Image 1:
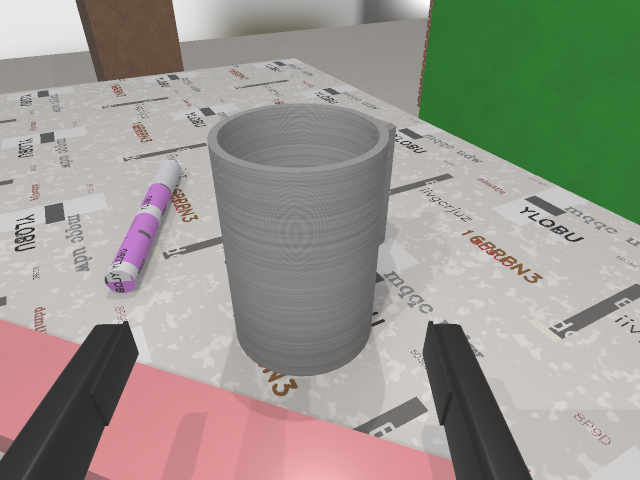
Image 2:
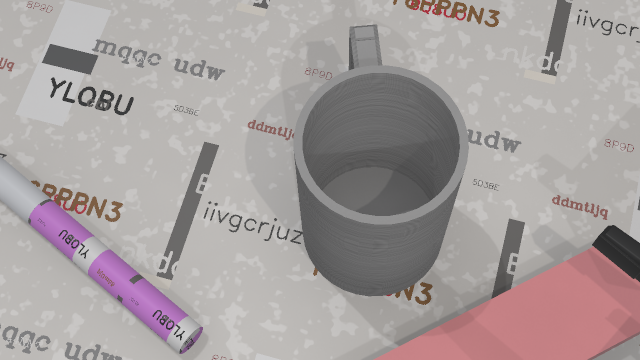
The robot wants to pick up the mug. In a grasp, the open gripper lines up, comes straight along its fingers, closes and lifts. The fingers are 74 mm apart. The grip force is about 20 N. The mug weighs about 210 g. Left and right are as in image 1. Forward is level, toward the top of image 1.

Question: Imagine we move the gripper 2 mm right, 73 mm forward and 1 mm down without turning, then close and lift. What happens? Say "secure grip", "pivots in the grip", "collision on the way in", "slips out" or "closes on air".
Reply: secure grip

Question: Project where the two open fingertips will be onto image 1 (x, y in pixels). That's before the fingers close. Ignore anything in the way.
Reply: [203, 198] and [393, 198]

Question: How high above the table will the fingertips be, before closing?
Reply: 80 mm
